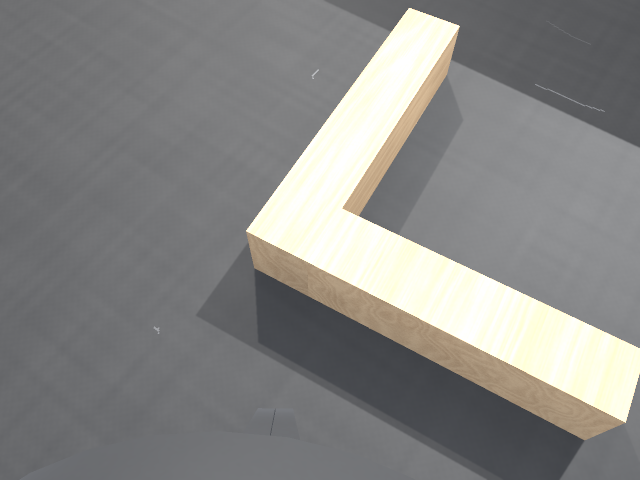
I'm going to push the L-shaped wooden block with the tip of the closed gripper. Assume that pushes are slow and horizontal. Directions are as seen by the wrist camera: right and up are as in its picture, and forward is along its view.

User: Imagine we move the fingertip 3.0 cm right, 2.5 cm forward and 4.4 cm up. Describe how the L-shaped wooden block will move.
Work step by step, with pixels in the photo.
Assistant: The push goes from (275, 416) to (394, 223).
In the photo, it goes mostly up.
The center of mass is at (401, 211). Projected to the push's height, it's at (402, 207).
The push's line passes through the center of mass.
Pushing up, through the center of mass, slides it with almost no turn.
Answer: It slides along with almost no turn.
